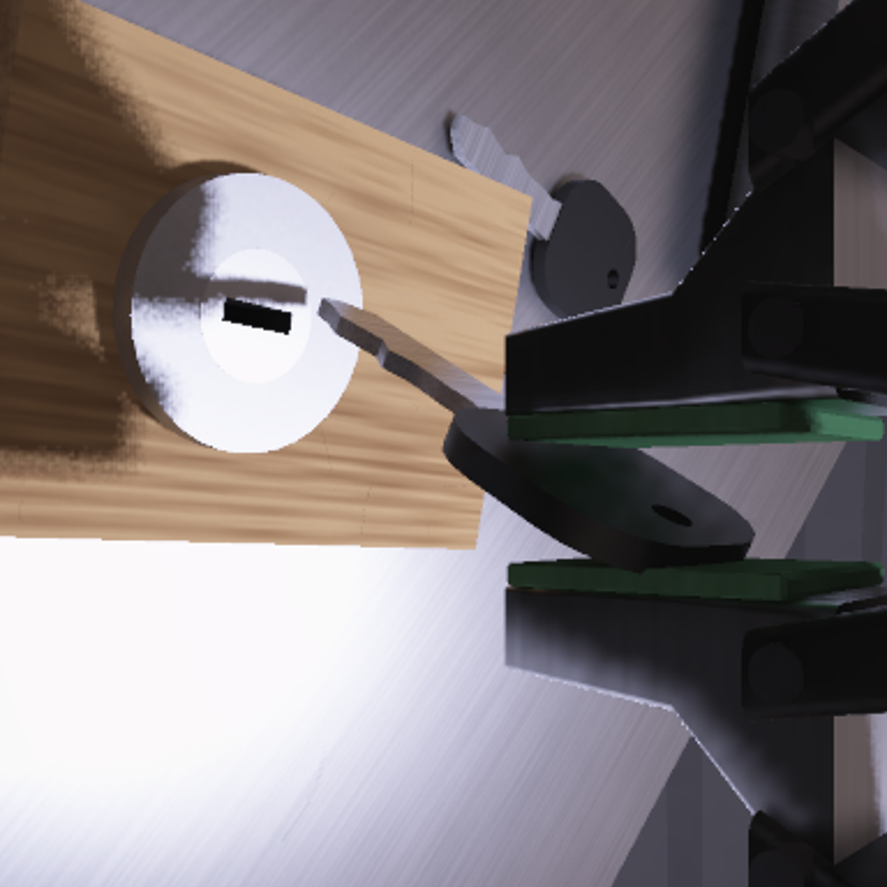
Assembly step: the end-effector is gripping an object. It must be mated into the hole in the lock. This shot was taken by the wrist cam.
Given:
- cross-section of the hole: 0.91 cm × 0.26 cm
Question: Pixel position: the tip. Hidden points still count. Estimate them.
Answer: [328, 307]

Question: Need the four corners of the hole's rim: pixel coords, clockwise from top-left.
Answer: [225, 296], [292, 312], [289, 335], [221, 320]

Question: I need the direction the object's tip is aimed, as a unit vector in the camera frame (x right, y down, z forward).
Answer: [-0.71, -0.48, 0.52]

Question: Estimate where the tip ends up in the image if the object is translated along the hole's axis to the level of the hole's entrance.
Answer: [305, 305]

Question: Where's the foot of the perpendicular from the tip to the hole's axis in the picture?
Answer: [281, 319]

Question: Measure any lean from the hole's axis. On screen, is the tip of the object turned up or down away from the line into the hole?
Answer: up

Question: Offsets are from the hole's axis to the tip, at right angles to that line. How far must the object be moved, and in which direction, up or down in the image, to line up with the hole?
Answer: 1.9 mm down

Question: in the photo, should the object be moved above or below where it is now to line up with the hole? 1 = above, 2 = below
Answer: 2

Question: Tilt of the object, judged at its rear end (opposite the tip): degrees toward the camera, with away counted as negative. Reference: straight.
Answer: 2°

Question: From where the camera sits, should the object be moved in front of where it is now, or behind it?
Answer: in front

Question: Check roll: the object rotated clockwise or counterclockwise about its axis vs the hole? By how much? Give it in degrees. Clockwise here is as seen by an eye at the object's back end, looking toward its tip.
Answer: 3° counterclockwise
